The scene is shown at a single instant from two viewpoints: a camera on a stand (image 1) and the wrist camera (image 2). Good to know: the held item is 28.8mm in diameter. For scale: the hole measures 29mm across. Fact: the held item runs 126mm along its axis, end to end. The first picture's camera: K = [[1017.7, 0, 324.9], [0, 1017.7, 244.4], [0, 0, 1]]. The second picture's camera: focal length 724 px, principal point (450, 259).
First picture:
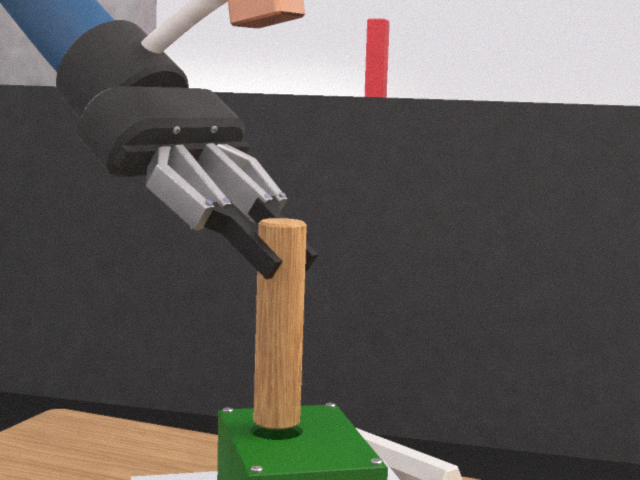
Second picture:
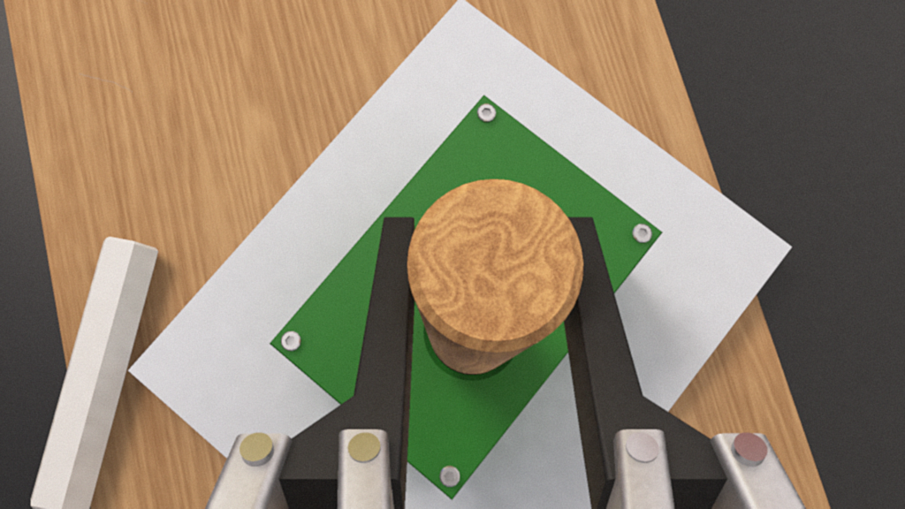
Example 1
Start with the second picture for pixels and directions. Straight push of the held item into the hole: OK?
Yes. It's lined up and straight, so guide it straight in.
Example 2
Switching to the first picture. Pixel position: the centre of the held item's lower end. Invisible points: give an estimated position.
(276, 422)
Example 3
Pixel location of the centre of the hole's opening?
(276, 430)
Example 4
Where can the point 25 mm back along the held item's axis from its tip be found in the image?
(277, 383)
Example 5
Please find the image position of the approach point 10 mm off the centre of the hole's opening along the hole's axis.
(276, 415)
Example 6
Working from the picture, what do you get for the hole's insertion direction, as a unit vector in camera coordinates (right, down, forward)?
[-0.03, 0.99, 0.15]
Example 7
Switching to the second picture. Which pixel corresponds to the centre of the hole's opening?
(472, 331)
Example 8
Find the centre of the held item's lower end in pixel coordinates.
(472, 330)
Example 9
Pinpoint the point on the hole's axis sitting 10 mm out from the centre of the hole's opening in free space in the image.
(472, 329)
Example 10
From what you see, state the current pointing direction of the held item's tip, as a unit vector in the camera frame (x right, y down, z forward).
[0.00, 0.18, 0.98]
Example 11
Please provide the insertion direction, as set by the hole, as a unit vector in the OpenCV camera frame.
[0.00, 0.18, 0.98]
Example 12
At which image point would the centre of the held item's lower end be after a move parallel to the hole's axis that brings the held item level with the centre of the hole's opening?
(472, 331)
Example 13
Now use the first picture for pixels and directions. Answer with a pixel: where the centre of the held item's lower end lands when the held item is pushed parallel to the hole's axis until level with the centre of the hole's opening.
(276, 430)
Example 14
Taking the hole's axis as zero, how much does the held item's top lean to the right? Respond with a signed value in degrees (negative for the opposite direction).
0
